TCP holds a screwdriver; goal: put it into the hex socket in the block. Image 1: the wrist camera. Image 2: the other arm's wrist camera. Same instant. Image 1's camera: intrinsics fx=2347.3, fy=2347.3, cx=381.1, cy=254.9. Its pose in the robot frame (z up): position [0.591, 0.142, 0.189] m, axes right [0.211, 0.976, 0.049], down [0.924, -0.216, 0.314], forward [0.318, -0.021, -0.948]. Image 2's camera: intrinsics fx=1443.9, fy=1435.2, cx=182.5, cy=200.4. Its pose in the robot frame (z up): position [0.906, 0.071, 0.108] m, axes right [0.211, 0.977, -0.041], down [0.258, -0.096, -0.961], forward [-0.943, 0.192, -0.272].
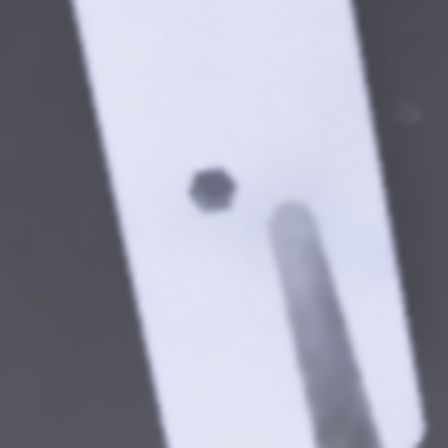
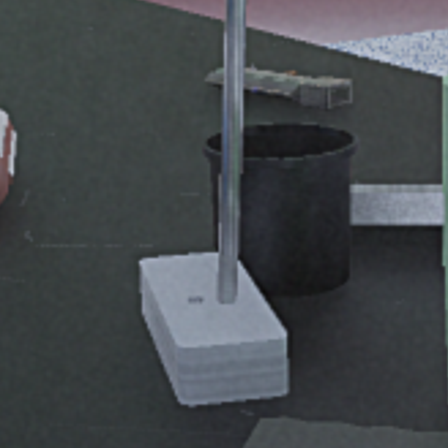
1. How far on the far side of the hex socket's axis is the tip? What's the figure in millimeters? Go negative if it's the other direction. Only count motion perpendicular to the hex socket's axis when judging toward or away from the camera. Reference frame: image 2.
-2.6

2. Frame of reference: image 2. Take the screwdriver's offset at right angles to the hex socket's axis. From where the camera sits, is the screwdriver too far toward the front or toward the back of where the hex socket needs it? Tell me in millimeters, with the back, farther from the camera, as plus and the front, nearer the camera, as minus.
-2.6 mm

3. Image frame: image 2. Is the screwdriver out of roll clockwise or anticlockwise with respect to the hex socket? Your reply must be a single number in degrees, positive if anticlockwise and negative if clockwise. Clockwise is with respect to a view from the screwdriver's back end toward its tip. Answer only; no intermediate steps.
-4

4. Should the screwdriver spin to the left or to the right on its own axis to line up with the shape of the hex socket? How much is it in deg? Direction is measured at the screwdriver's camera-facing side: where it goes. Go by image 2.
4° right

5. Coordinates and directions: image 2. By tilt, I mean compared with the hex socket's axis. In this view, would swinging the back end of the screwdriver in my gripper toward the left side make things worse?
No

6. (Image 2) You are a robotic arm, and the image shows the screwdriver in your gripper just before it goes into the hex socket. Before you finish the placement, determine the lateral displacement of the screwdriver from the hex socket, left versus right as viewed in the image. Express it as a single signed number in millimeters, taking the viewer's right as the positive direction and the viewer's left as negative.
+6.2 mm
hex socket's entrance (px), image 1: (212, 190)
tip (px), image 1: (291, 221)
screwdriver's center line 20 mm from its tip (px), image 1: (312, 303)
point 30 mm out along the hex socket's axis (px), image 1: (204, 320)
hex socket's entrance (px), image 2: (195, 299)
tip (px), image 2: (226, 301)
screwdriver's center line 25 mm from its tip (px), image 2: (230, 179)
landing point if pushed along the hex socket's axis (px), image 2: (226, 303)
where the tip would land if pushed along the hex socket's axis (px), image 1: (291, 220)

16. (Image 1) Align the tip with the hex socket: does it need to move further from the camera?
no

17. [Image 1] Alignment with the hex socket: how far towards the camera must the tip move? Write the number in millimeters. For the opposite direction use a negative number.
+2.4
